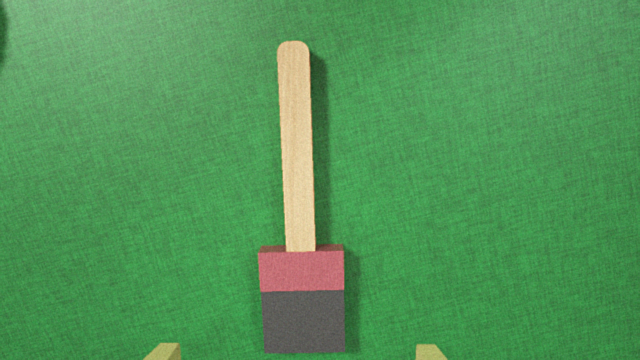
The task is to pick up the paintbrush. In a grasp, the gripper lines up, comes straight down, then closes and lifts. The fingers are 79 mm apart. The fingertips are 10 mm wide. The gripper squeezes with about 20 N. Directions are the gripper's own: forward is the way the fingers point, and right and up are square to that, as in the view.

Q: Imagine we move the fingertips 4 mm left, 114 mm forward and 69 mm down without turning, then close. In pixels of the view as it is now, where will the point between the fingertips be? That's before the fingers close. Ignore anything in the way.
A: (304, 338)

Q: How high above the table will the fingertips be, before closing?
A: 7 mm

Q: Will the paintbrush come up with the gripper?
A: Yes

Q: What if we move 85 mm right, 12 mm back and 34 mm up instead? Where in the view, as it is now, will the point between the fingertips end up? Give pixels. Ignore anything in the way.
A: (592, 279)
